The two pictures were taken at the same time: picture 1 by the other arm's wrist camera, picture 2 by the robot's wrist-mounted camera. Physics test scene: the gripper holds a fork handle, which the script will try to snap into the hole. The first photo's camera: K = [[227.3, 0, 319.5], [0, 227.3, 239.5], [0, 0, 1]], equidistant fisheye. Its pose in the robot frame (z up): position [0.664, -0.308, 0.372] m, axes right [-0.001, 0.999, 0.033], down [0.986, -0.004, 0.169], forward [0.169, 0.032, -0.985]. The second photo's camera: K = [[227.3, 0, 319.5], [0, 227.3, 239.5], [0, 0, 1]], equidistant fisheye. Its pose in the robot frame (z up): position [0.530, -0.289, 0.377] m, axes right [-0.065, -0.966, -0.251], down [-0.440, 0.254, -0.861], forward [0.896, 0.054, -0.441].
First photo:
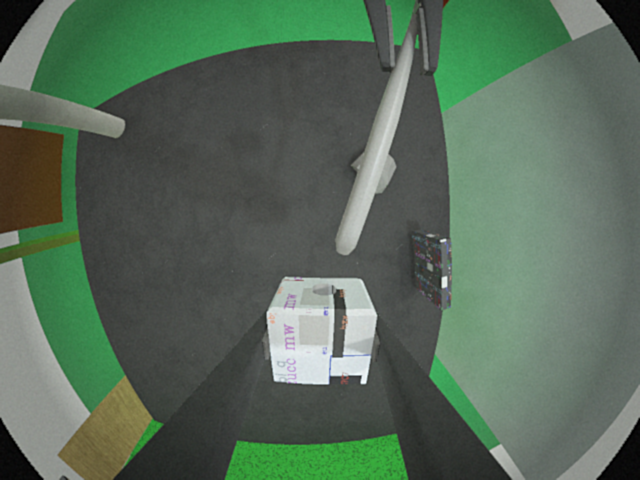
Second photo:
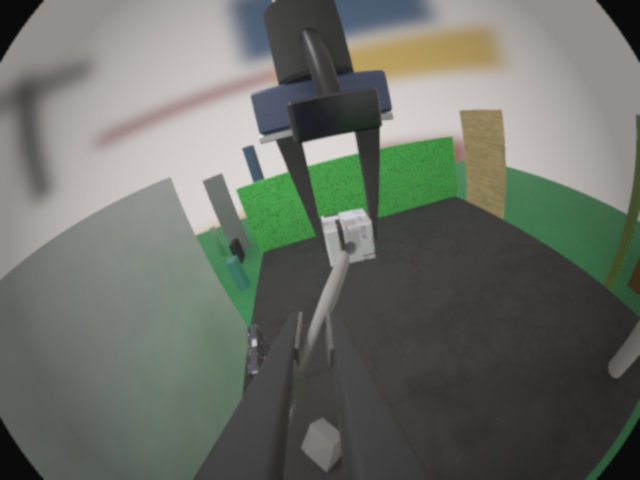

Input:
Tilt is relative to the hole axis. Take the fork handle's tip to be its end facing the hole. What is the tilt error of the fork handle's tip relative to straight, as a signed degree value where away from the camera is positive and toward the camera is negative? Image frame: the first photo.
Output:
+6.4°

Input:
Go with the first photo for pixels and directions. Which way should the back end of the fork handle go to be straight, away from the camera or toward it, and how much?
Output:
Away from the camera, 6.4 degrees.

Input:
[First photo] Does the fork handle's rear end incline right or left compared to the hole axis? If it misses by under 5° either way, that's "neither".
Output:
Right

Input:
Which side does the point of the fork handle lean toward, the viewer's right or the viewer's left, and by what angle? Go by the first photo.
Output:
The viewer's left, 16.4°

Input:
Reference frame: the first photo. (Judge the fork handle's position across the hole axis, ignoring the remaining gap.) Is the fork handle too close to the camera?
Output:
Yes.

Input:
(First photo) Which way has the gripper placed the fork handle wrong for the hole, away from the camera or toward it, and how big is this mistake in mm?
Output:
Toward the camera, 4 mm.
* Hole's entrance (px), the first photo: [324, 289]
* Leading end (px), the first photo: [342, 251]
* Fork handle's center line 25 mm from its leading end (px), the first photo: [362, 193]
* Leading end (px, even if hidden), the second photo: [345, 256]
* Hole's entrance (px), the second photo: [350, 248]
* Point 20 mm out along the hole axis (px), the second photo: [354, 259]
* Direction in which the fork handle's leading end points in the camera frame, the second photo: [0.25, -0.35, 0.90]
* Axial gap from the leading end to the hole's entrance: 19 mm
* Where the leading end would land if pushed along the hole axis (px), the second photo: [342, 245]
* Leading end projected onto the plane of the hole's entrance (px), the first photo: [340, 293]

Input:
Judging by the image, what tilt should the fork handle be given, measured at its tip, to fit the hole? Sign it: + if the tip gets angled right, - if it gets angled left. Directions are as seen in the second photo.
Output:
-15.0°
